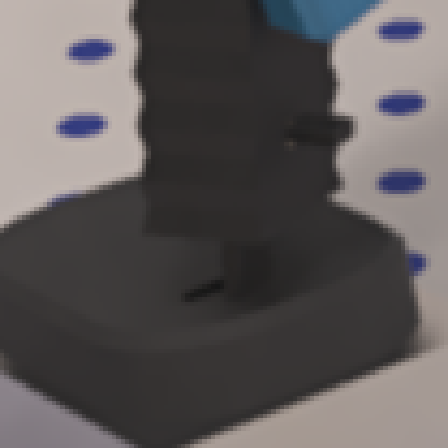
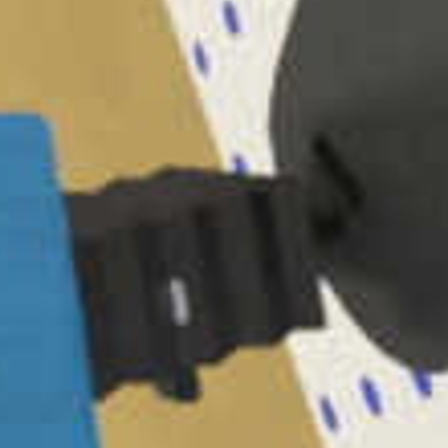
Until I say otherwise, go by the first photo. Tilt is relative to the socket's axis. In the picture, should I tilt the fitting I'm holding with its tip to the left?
No
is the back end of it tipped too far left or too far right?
right
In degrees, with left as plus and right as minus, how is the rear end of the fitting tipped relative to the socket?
-9°
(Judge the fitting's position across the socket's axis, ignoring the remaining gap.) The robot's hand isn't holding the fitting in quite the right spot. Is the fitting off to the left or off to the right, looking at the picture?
It's off to the right.
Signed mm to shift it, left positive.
2.2 mm
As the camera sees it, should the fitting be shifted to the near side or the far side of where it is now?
the far side
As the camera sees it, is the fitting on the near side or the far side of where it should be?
the near side
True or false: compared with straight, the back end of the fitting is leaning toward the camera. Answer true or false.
false
